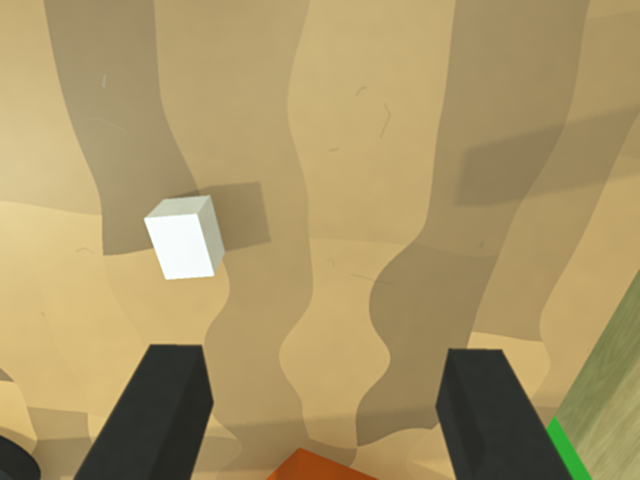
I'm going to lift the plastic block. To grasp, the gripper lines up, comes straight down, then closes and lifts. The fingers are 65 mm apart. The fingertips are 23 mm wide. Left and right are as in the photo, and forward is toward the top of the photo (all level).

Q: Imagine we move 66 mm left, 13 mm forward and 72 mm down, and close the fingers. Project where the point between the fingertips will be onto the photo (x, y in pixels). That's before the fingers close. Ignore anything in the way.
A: [175, 218]

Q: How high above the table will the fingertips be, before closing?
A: 11 mm

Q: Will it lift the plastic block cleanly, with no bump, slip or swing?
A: Yes.
